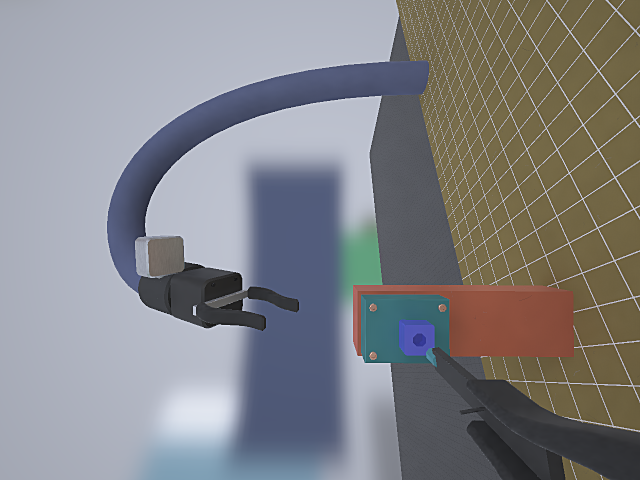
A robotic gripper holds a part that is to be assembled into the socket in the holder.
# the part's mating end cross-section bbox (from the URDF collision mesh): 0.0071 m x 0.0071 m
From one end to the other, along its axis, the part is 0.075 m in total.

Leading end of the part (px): x=432, y=354
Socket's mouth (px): x=419, y=340
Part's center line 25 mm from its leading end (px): x=456, y=376
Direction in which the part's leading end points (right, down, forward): [-0.02, 0.01, 1.00]
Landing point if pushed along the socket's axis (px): x=417, y=338
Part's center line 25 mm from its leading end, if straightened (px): x=455, y=376

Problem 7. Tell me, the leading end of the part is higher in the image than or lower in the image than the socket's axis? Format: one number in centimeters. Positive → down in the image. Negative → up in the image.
-0.08

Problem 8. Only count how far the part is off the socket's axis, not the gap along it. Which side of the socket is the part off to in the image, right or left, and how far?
Left, 1.5 mm

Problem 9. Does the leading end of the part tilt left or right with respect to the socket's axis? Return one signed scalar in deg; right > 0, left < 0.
-2

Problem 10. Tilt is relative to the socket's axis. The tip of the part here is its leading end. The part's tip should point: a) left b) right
b
